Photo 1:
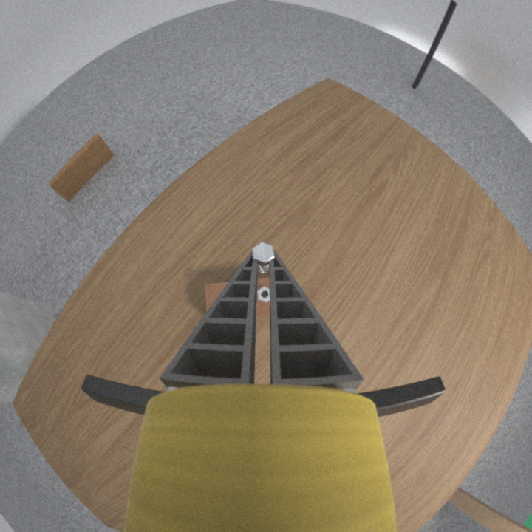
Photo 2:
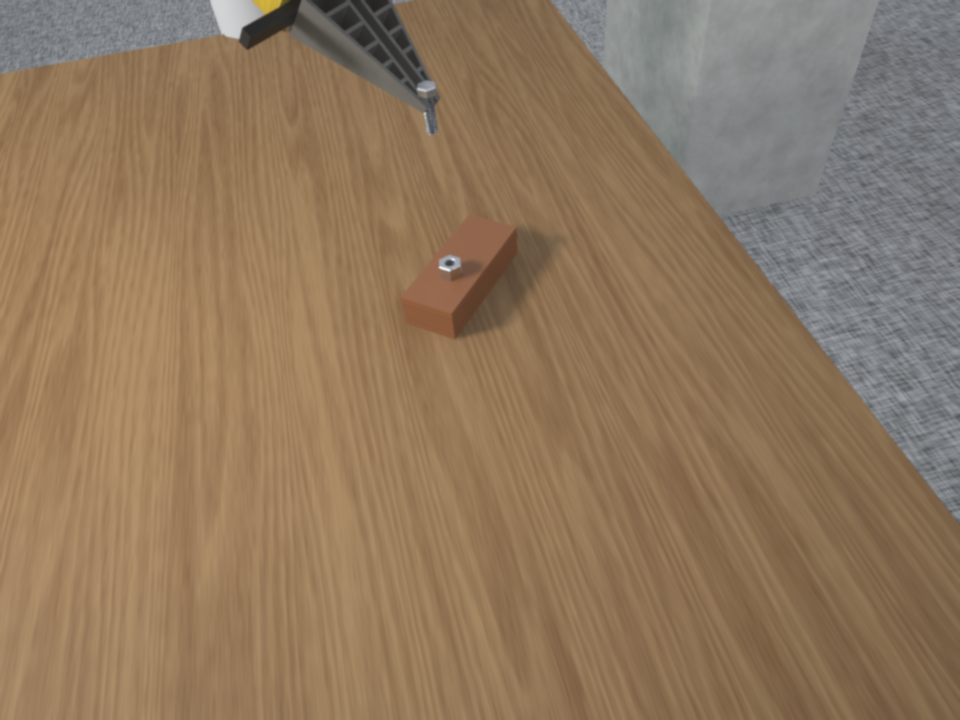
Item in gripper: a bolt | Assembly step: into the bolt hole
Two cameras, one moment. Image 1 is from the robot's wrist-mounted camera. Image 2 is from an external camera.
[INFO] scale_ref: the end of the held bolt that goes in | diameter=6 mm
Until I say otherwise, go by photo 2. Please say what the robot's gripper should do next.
It's lined up and straight, so guide it straight in.
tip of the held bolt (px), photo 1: [263, 268]
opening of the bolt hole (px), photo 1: [264, 294]
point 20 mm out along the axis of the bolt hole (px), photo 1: [264, 290]
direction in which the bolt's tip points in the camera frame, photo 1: [0.00, 0.27, 0.96]
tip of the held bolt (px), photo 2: [432, 132]
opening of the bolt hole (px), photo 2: [449, 262]
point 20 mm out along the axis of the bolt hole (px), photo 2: [446, 236]
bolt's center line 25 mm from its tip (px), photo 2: [426, 86]
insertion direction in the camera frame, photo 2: [0.07, 0.66, 0.75]
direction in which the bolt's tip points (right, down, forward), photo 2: [0.07, 0.66, 0.75]
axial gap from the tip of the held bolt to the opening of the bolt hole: 88.7 mm
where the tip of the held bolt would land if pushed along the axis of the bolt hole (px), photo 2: [449, 262]
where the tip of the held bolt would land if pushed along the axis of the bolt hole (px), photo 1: [264, 293]
